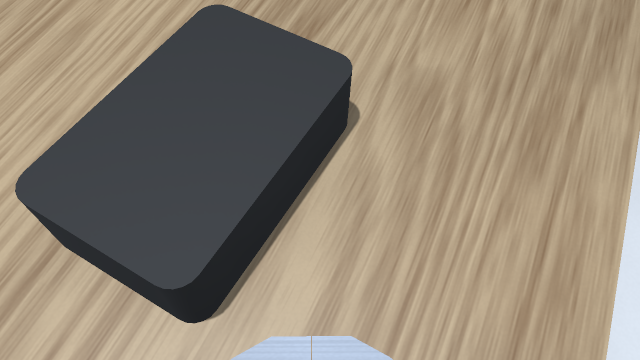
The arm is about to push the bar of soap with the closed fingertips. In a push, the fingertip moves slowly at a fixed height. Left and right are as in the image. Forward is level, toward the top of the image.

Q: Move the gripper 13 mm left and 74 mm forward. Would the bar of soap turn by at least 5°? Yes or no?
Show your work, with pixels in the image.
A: The push goes from (311, 358) to (265, 80).
In the image, it goes mostly up.
The center of mass is at (206, 147). Projected to the push's height, it's at (203, 135).
The push's line passes right of the center of mass.
Pushing up, right of the center of mass, turns it counterclockwise.
Answer: Yes
